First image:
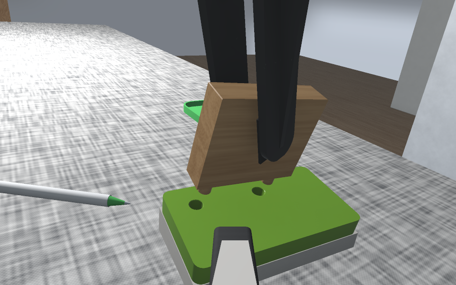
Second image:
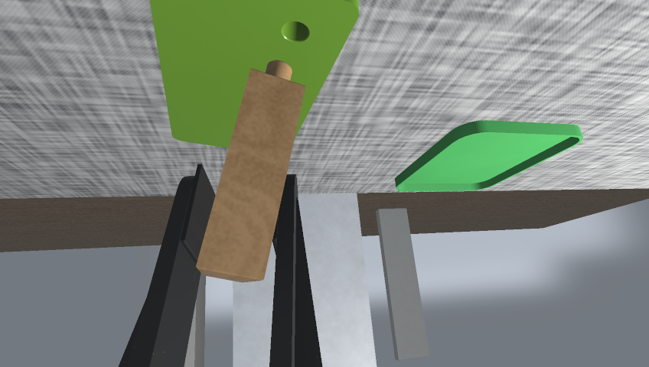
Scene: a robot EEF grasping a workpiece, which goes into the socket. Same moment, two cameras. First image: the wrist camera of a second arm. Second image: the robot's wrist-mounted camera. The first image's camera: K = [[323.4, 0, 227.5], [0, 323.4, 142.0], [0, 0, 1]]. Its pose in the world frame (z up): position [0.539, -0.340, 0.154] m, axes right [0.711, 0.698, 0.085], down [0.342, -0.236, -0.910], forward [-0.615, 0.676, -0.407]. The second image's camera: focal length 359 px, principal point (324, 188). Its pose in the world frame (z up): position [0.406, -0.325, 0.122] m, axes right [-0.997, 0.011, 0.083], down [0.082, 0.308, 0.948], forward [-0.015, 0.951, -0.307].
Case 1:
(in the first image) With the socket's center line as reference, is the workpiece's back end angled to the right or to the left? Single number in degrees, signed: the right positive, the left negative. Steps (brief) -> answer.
Leading end at (236, 185)
30 mm back along its center line: (250, 149)
If it were straight, that would be at (244, 146)
The difference has a component of 6.7 px to the right
At about 1.66 px/mm, that's 6.7 / 1.66 = 4.0 mm
Its back end leans asin(4.0 / 30) = 8° that way, so its leading end points to the left
Answer: 8
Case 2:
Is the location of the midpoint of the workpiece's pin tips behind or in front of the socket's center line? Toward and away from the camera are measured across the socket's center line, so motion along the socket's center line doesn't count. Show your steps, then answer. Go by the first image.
The first image: leading end at (236, 185), socket at (228, 197)
The second image: leading end at (269, 100), socket at (281, 73)
Let g be the gap along the axis, d the offset away from the first image's camera, and s the offset to the right in the first image
s ≈ 3.8 mm
In the first image it looks 8.5 mm out along the axis: 0.78 g + 0.63 d - 0.01 s = 8.5
In the second image it looks -4.0 mm across the axis (right is positive): 0.74 d - 0.67 s = -4.0
Solving: g = 12.5 mm, d = -2.0 mm
Answer: In front
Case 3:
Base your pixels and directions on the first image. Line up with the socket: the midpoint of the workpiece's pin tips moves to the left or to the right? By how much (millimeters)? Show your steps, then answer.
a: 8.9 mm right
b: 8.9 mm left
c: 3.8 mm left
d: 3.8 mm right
Leading end at (236, 185), socket at (228, 197)
Gap along the axis ≈ 12.5 mm
Pushed straight in, it lands at (234, 200)
Its miss has a component of 5.7 px to the right
Scale that way ≈ 1.49 px/mm
Offset = 5.7 / 1.49 = 3.8 mm
Answer: c
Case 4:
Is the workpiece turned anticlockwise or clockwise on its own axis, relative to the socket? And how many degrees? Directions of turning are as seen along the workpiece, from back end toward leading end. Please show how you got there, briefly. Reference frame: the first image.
Across its leading end, its midline runs from (197, 191) to (271, 180)
Matched to the socket, that would run from (197, 190) to (271, 180)
So it's rolled about 1° anticlockwise
Answer: Anticlockwise, 1 deg
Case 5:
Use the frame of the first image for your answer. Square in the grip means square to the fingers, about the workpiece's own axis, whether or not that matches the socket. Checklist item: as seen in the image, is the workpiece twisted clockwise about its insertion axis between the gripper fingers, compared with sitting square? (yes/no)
Yes
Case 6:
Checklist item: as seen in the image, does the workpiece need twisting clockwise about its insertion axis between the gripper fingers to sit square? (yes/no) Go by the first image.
No
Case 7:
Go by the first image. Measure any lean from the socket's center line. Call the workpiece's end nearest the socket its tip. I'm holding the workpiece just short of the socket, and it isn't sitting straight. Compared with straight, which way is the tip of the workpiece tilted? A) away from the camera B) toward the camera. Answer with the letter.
A
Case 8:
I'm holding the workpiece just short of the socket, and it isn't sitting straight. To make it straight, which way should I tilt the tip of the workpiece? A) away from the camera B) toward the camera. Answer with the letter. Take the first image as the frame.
B
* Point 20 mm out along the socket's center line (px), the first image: (233, 173)
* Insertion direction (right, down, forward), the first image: [-0.13, 0.86, 0.49]
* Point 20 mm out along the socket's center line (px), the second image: (278, 115)
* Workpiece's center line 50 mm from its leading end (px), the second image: (239, 221)
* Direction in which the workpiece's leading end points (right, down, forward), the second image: [0.17, -0.94, 0.31]
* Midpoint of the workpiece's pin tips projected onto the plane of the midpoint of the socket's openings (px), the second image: (272, 74)
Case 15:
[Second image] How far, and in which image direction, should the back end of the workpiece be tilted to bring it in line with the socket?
8° to the right
